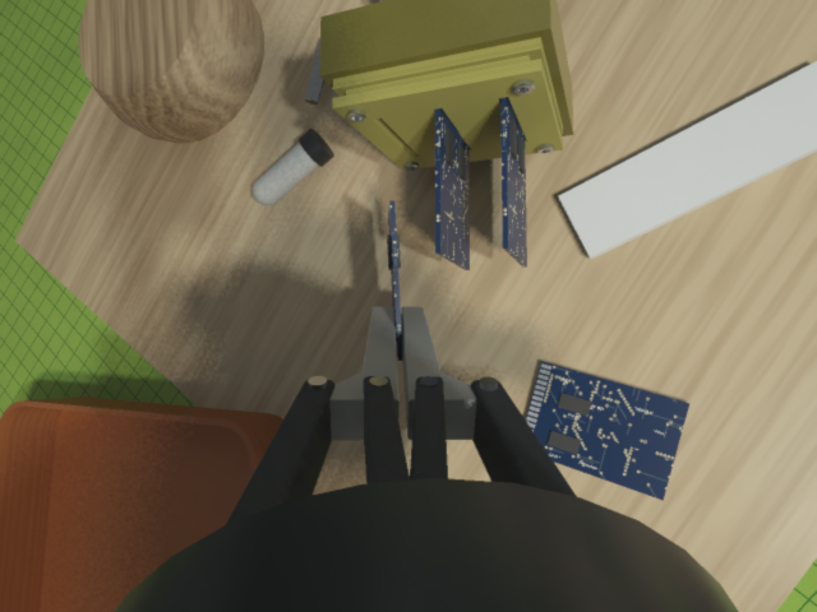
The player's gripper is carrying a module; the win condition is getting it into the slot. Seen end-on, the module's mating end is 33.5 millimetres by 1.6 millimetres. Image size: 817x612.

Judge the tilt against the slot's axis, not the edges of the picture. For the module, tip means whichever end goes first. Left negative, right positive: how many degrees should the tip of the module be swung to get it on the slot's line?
4°

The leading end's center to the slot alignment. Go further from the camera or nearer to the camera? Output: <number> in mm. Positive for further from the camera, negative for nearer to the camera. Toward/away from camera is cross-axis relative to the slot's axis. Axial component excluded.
-0.5

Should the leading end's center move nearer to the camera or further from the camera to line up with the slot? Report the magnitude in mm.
nearer, 0.5 mm

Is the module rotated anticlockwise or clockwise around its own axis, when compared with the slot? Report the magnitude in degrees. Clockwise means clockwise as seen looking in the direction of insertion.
clockwise, 24°

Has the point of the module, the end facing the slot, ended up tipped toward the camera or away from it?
Toward the camera

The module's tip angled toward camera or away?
toward

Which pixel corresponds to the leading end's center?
(390, 208)

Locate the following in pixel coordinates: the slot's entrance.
(397, 139)

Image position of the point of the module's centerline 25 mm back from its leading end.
(394, 282)

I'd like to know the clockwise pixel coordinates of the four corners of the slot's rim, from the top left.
(372, 119), (381, 118), (419, 156), (411, 157)

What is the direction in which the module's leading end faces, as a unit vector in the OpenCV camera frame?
[-0.05, -1.00, -0.02]

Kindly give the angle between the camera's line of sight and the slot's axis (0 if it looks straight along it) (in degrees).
67°

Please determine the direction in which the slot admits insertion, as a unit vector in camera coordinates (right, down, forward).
[0.01, -1.00, 0.10]

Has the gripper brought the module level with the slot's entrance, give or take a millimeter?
no

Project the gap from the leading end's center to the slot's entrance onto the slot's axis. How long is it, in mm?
24.3 mm

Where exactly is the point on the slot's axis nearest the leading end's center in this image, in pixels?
(397, 208)

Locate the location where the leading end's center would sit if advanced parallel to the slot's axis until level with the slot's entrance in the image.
(391, 140)
